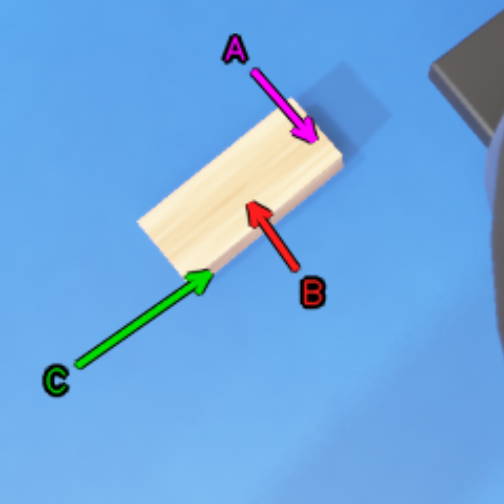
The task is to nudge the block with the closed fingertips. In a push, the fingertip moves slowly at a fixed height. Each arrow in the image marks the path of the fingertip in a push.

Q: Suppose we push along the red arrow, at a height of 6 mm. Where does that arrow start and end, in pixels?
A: From (295, 268) to (251, 205)

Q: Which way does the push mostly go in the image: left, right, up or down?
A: up

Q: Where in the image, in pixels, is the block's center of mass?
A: (243, 193)

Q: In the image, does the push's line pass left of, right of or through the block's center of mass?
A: Through it

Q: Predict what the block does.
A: It slides along with almost no turn.
